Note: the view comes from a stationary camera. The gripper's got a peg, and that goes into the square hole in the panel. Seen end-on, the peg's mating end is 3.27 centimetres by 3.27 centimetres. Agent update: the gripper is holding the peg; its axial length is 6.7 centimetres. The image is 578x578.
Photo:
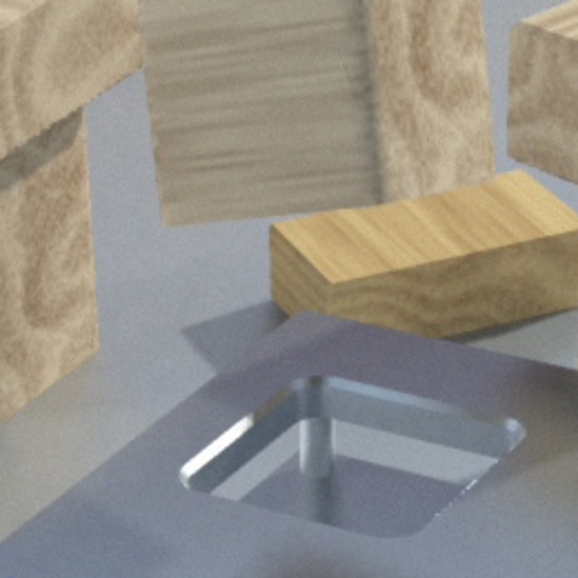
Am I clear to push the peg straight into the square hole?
Not yet. Swing the peg's tail end 4.9° right and 21.3° closer to the camera, pivoting on its tip. Twist it 2.1° clockwise, as seen from its tail end. Shift the peg 2 mm right. Then guide it straight in.

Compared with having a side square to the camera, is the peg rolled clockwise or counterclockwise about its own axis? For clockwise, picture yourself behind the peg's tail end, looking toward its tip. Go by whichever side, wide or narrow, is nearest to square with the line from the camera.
Clockwise

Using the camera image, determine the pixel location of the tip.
(329, 202)

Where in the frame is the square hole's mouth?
(352, 453)

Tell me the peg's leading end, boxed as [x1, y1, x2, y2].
[151, 177, 505, 228]

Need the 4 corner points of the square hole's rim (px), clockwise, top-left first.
(174, 480), (307, 374), (528, 426), (401, 540)

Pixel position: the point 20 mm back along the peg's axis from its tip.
(313, 42)

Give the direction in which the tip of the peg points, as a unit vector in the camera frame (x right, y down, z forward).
[0.14, 0.97, 0.21]

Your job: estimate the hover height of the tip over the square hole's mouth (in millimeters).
36 mm

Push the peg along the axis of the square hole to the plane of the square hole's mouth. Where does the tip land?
(333, 453)
